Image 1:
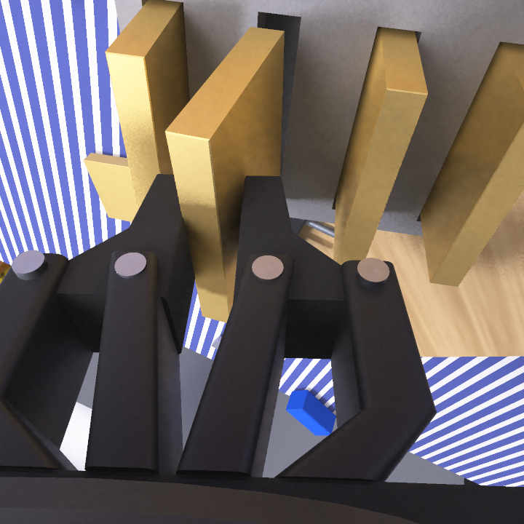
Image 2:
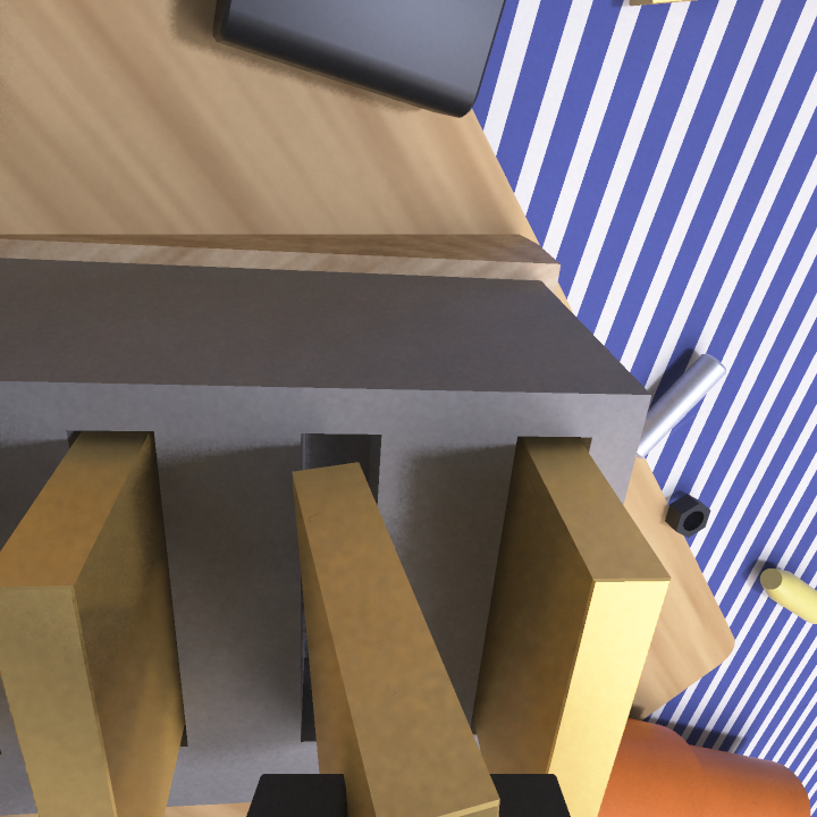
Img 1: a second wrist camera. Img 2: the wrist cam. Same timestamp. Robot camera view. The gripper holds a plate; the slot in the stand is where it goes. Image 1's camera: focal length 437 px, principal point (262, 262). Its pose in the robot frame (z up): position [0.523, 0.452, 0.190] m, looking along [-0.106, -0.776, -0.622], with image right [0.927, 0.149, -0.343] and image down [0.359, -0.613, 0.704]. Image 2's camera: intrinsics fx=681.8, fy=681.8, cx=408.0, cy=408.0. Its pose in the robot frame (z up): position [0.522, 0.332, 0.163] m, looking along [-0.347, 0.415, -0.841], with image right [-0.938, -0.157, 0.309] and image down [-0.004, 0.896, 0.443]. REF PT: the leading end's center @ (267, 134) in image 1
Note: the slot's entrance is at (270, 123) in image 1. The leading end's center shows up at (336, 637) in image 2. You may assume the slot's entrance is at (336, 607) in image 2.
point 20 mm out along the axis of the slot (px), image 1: (258, 174)
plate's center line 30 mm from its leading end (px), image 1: (220, 219)
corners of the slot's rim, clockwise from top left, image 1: (258, 11), (301, 16), (278, 201), (248, 197)
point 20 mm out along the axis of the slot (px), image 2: (337, 750)
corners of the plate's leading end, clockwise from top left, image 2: (291, 470), (358, 461), (370, 762), (319, 775)
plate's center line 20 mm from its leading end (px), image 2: (375, 792)
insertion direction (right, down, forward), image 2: [-0.10, -0.45, 0.89]
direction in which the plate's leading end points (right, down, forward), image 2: [-0.27, -0.43, 0.86]
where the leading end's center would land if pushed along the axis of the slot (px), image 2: (336, 607)
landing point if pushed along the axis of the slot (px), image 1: (270, 123)
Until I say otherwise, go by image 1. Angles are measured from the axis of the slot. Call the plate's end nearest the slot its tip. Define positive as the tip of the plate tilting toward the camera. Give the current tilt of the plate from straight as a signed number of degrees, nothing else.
2
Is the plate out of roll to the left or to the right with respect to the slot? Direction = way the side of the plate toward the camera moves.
left
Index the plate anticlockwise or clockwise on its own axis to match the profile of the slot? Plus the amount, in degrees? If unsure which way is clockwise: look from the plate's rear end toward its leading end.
clockwise, 4 deg
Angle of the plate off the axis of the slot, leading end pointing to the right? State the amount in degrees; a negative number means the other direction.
10
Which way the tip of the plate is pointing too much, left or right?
It points too much to the right.
